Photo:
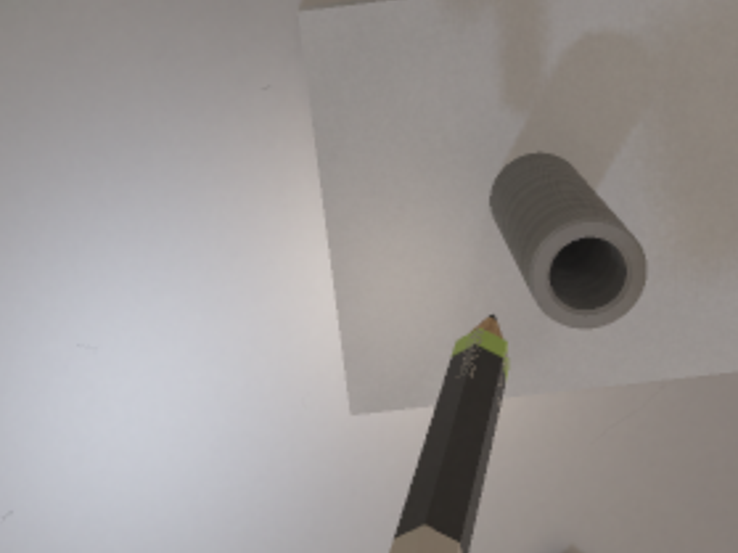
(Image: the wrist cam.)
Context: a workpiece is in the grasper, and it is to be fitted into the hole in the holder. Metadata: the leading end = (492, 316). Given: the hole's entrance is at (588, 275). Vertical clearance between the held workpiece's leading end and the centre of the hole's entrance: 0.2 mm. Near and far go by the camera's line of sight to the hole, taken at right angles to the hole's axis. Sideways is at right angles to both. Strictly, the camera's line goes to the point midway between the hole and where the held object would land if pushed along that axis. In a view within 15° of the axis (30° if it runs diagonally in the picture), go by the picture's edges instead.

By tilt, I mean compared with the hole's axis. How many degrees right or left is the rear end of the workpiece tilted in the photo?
16° left.
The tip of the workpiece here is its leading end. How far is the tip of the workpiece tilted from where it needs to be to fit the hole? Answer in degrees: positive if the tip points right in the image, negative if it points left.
+16°
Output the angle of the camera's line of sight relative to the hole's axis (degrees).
24
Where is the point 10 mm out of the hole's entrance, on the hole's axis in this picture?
(608, 303)
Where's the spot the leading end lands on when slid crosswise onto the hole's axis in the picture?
(589, 276)
